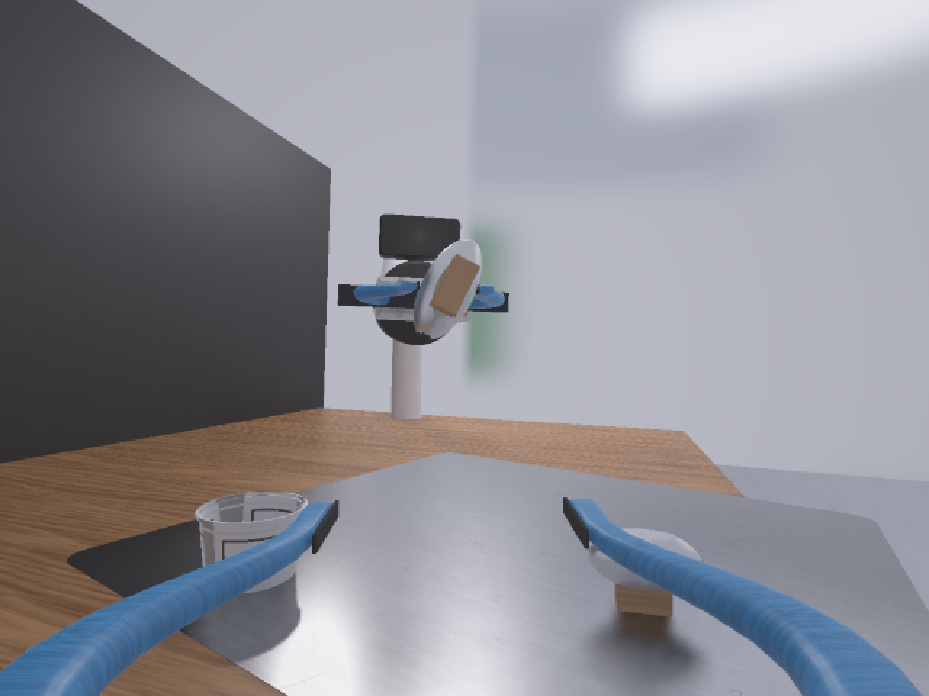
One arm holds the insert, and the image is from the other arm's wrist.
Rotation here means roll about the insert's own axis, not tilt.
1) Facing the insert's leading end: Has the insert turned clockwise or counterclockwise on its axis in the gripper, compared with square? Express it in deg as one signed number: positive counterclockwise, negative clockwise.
-25

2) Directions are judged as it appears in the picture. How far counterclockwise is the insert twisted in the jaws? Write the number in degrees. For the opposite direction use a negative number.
-25

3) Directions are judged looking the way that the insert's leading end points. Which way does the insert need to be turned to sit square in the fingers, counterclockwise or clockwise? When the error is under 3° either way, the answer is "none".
clockwise

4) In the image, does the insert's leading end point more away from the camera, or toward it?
toward

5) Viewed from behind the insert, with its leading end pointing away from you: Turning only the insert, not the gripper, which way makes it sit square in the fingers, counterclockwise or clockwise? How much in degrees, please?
clockwise, 25°
